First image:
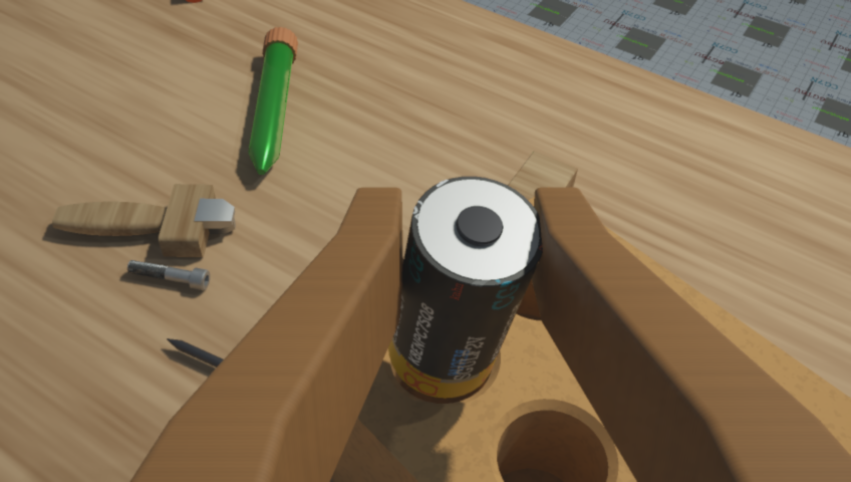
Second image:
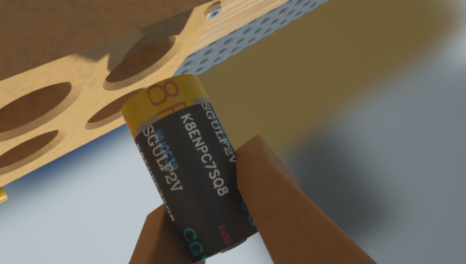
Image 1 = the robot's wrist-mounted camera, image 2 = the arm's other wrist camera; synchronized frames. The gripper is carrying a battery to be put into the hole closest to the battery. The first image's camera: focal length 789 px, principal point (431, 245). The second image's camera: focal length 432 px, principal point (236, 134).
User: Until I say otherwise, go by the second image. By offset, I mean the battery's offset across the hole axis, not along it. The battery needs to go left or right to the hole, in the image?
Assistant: Right
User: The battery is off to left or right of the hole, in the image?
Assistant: Left
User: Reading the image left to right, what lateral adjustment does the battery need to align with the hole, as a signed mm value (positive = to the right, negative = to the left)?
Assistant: +1.4 mm
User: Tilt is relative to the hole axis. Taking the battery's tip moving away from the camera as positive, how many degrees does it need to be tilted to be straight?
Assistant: -5°
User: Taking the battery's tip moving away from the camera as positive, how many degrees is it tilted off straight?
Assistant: 5°
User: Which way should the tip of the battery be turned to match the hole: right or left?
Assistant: Left
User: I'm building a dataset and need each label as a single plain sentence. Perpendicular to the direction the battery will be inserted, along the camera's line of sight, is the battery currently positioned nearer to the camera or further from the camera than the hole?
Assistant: It is positioned nearer to the camera.
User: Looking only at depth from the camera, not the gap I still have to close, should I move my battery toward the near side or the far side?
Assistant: Toward the far side.
